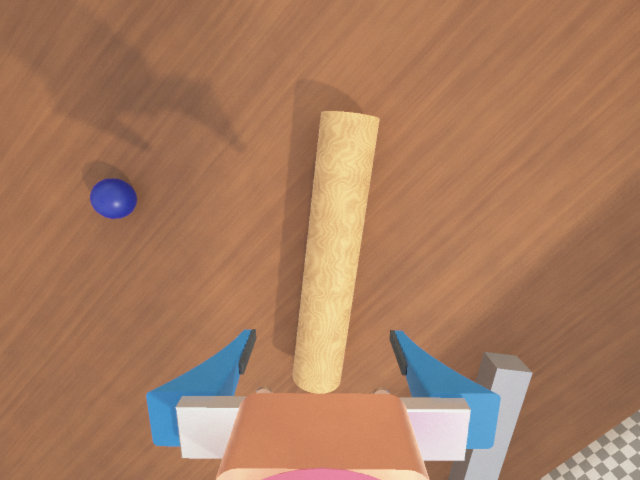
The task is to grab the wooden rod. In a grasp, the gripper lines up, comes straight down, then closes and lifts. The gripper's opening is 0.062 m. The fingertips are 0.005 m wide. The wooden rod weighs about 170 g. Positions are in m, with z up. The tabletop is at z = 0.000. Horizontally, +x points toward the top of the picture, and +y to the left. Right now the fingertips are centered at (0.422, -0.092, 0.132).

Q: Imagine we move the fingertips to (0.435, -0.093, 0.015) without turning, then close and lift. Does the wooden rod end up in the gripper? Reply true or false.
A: true

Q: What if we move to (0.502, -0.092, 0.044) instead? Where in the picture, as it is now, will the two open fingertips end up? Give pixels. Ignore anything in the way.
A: (276, 153) and (370, 153)

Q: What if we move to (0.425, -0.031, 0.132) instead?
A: (123, 326) and (256, 326)
